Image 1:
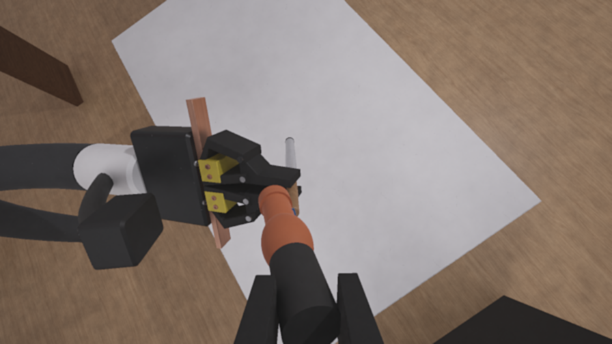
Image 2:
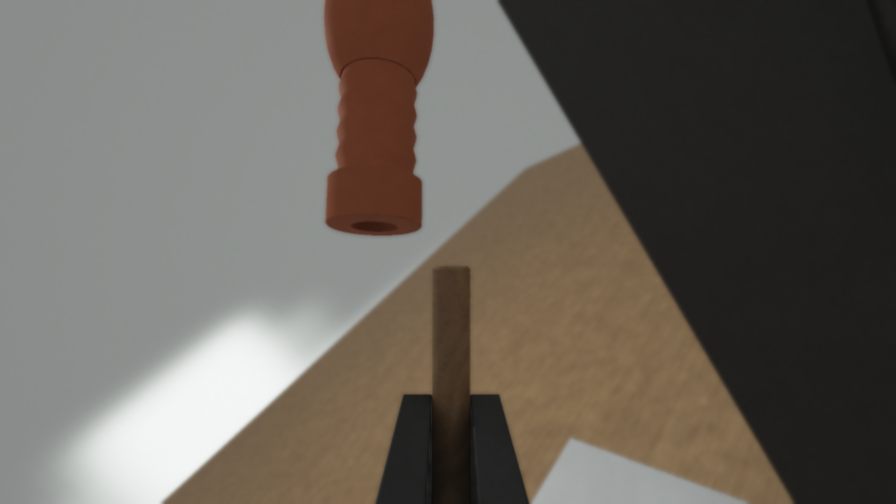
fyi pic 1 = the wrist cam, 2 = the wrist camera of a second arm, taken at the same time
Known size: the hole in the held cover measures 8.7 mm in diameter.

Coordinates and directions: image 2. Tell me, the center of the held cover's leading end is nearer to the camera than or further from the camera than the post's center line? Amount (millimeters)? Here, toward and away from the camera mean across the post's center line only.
nearer, 8.8 mm
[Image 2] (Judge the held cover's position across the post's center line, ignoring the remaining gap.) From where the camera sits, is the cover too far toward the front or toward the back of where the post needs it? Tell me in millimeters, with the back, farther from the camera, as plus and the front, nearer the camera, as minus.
-8.8 mm
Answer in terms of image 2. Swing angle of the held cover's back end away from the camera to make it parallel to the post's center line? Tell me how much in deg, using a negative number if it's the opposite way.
-10
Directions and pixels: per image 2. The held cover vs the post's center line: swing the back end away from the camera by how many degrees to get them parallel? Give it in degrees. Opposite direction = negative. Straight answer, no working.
-10
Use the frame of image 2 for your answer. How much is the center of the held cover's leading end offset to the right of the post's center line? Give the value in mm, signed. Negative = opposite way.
-15.1
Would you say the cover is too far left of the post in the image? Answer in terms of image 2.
Yes
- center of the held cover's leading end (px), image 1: [274, 199]
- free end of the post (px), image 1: [293, 212]
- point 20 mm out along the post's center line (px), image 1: [293, 231]
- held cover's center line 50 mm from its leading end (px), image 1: [290, 254]
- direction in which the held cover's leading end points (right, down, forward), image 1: [-0.24, -0.35, 0.91]
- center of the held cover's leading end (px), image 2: [374, 226]
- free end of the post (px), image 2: [451, 265]
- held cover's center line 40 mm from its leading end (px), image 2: [380, 33]
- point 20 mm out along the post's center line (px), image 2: [451, 171]
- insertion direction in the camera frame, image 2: [0.00, 1.00, 0.02]
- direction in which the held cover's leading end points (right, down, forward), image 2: [0.00, 0.99, -0.16]
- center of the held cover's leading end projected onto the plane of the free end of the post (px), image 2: [374, 268]
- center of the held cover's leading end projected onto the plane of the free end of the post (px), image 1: [274, 193]
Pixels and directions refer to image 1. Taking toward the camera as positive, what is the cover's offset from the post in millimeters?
13.3 mm
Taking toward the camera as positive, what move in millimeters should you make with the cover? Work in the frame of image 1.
-13.3 mm
